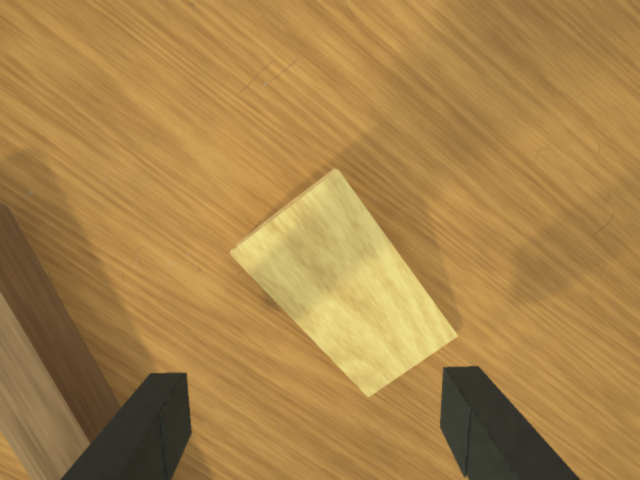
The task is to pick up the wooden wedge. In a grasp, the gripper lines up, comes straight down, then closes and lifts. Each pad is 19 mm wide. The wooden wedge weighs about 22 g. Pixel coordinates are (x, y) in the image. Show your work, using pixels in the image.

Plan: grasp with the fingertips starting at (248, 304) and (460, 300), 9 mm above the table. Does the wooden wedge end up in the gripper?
Way in: clear.
The fingers overlap it by 9 mm from their tips.
They meet a corner or a slope.
That's too steep for friction to hold.
Answer: No
